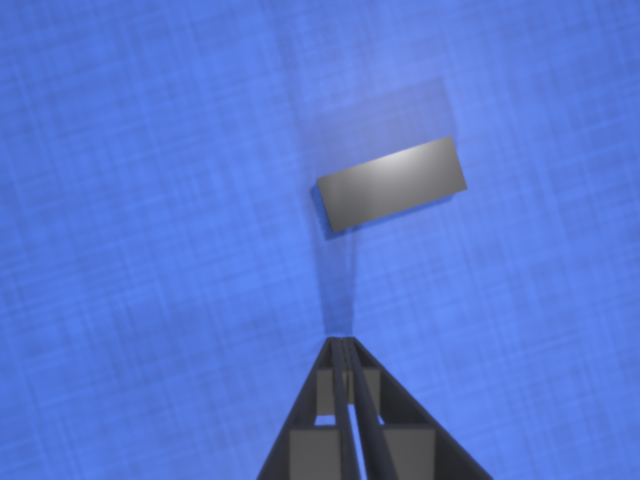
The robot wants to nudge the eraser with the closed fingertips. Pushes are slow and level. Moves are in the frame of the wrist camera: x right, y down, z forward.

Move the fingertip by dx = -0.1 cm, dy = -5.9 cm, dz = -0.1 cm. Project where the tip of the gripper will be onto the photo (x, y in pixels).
(339, 197)

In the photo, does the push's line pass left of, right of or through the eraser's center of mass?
Left of it

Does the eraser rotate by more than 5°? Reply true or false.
true
